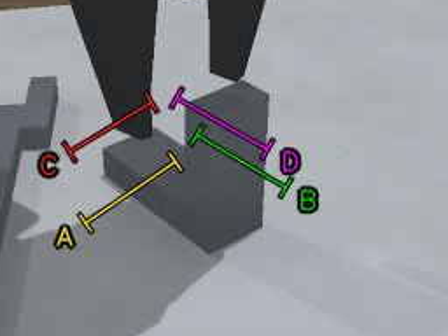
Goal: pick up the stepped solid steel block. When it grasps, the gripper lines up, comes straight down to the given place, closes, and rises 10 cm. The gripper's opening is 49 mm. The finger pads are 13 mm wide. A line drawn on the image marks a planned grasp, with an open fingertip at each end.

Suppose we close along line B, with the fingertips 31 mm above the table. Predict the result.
It's held firmly, and lifts cleanly.
